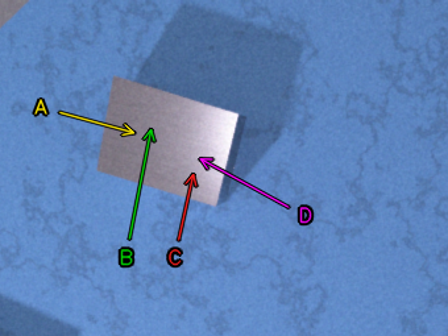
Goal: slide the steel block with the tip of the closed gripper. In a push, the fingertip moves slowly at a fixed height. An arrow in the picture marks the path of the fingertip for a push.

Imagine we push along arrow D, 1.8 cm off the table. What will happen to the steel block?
It slides along with almost no turn.
